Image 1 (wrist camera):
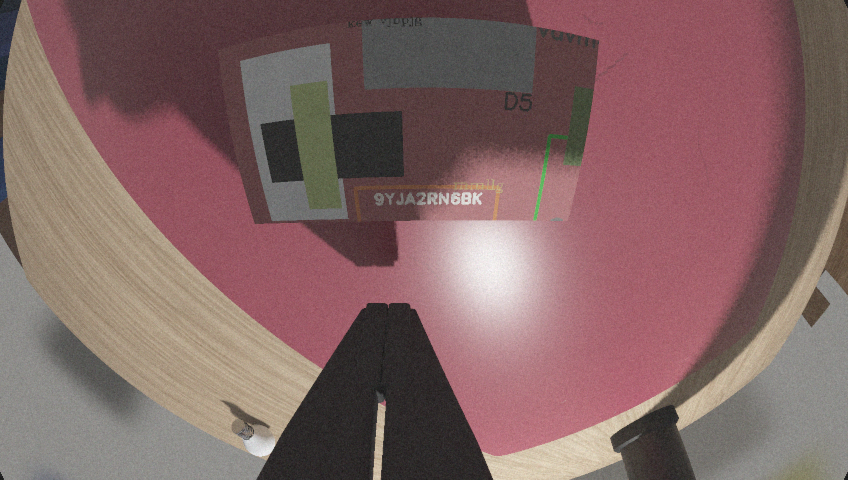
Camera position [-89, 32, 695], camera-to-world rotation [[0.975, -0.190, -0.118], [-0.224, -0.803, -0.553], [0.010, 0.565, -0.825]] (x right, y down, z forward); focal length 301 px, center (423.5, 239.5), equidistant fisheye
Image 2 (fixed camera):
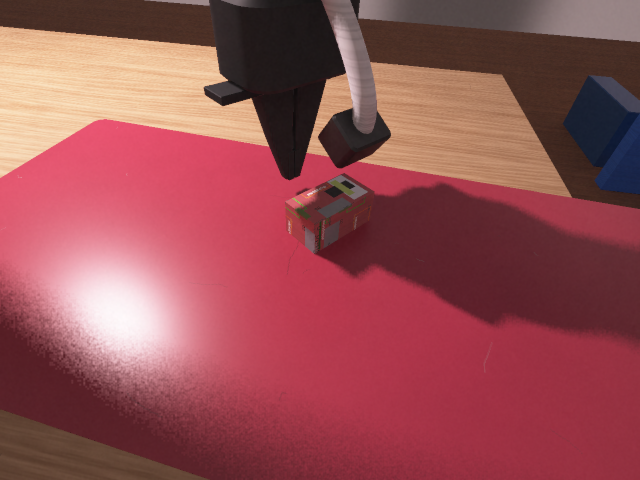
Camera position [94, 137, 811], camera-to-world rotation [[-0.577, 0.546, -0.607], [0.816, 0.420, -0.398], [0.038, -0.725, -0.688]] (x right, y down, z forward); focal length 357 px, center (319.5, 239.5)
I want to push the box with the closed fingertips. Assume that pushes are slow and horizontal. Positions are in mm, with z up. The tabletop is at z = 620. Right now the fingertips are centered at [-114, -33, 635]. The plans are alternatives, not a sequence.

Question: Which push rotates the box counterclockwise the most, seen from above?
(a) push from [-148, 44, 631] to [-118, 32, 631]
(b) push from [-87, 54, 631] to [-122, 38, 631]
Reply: (b)

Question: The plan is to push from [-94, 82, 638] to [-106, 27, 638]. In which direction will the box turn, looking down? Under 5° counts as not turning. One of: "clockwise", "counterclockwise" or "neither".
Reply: counterclockwise

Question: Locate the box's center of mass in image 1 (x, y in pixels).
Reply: [408, 111]

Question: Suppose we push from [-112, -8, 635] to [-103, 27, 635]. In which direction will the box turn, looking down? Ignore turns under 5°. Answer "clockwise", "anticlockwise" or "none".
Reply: clockwise

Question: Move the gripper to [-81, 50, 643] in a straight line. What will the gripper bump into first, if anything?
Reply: The box

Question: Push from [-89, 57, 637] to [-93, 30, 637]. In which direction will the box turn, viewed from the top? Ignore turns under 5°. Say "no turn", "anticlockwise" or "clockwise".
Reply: no turn

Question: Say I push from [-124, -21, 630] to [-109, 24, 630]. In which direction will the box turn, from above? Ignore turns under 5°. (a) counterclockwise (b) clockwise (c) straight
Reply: b
